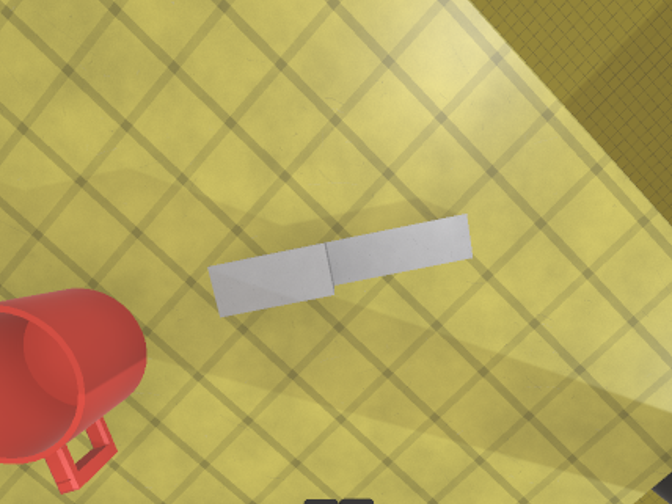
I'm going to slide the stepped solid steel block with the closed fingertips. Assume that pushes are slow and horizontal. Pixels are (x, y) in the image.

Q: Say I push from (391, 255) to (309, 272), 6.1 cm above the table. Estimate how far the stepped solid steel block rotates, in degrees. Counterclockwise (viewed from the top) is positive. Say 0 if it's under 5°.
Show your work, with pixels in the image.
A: In the image, it goes mostly left.
The center of mass is at (311, 268). Projected to the push's height, it's at (308, 272).
The push's line passes through the center of mass.
Pushing left, through the center of mass, slides it with almost no turn.
Answer: 0
